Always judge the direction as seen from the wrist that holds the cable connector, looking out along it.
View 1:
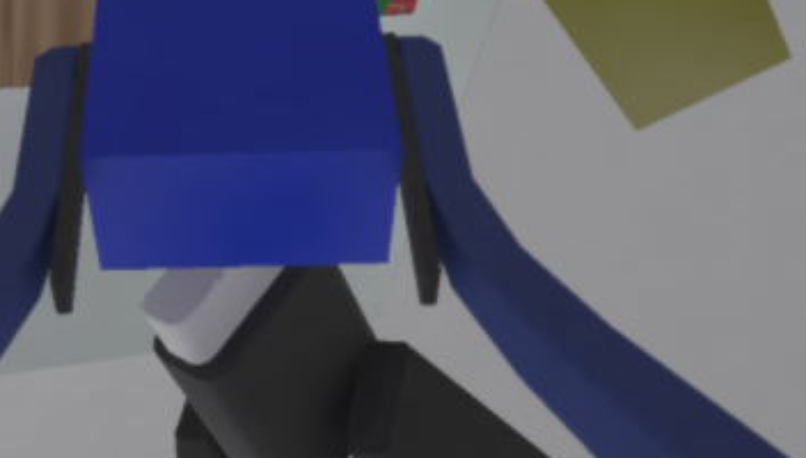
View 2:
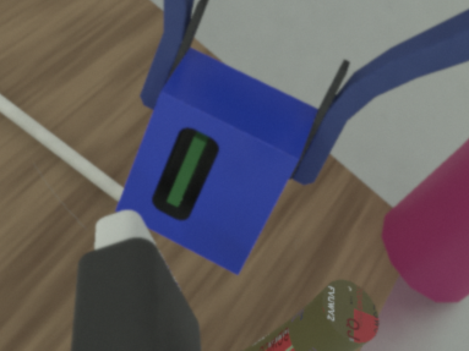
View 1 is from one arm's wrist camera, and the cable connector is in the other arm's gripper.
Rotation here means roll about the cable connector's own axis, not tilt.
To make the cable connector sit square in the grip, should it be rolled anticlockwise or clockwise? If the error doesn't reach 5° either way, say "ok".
clockwise
